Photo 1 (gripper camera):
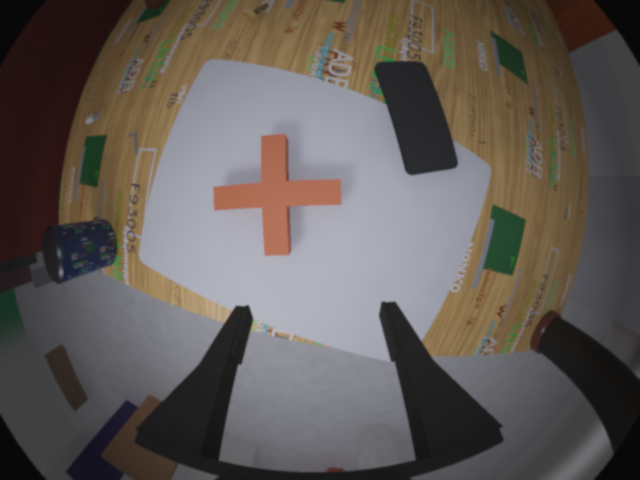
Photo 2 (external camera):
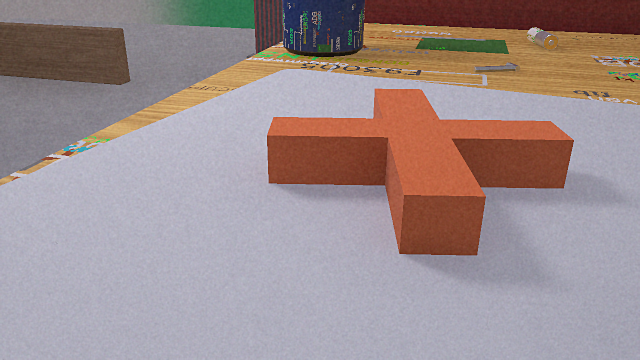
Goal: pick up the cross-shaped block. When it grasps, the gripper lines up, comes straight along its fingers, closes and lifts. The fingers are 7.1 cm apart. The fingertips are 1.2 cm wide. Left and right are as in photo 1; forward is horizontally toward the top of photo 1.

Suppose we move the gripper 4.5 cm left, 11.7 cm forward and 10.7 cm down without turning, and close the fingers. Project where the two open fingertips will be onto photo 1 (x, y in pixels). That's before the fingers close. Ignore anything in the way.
(238, 149) and (308, 143)

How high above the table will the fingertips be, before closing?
1.8 cm

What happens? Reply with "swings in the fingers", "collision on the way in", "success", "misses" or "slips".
success

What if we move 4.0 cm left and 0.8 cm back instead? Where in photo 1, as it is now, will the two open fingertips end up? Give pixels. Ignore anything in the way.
(194, 317) and (307, 322)

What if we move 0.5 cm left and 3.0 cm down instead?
(256, 292) and (361, 289)

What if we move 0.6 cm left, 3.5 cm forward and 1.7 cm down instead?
(245, 244) and (365, 240)

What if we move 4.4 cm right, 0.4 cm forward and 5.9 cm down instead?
(327, 274) and (413, 269)
